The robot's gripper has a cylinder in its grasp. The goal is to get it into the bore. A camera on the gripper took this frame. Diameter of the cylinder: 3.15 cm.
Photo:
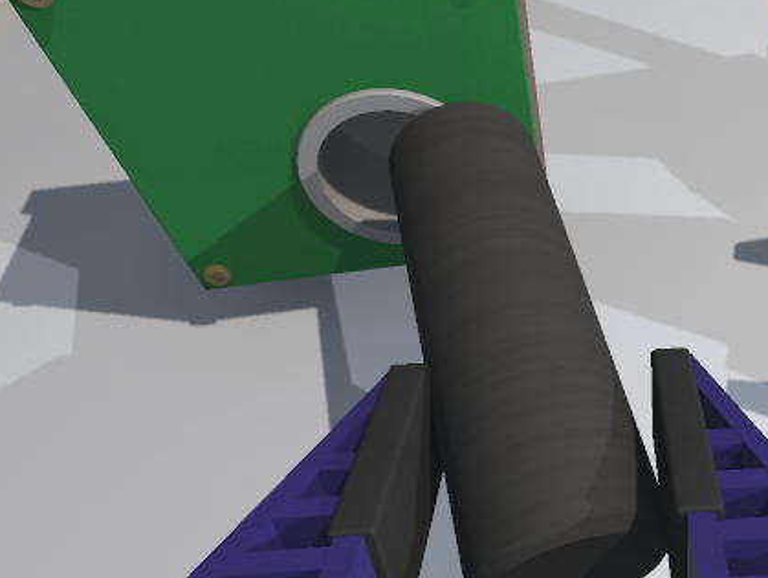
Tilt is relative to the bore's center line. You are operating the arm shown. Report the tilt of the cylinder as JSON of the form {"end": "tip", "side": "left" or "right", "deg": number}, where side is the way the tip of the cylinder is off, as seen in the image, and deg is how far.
{"end": "tip", "side": "left", "deg": 8}
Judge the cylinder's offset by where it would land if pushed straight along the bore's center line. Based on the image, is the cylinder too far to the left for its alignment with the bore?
No
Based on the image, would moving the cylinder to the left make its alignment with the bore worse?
No
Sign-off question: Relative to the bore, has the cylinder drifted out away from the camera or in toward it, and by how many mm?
In toward the camera, 7.0 mm
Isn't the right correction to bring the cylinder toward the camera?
No
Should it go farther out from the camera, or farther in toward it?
Farther out from the camera, 7.0 mm.
